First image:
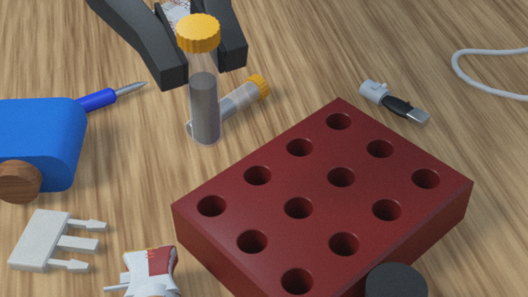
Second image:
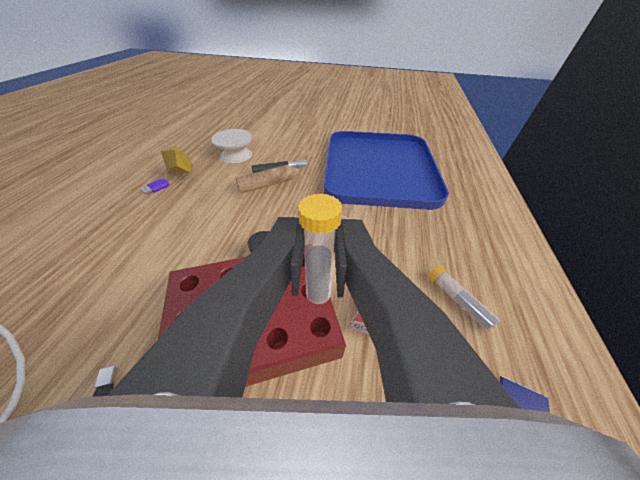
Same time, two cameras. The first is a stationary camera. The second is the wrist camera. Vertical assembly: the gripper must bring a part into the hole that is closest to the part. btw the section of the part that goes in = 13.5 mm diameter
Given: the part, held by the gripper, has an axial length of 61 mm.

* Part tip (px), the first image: [207, 137]
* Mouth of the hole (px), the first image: [211, 205]
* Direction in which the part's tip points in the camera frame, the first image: [0.00, 0.68, 0.73]
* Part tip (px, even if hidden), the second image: [318, 294]
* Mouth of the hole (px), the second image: [320, 326]
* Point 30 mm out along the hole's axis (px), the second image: [321, 307]
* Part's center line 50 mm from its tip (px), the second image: [319, 228]
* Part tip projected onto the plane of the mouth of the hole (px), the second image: [317, 326]
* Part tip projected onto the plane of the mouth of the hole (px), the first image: [215, 204]

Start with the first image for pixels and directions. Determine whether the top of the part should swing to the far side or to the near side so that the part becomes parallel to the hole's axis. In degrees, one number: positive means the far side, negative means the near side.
3

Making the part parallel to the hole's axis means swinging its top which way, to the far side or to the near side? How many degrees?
Far side, 3 degrees

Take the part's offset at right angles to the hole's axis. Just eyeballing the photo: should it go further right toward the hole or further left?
It should go further left.

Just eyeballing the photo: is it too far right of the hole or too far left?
It's too far right.

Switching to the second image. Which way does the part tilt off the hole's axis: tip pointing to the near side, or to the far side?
Near side

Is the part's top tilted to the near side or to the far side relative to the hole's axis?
Far side
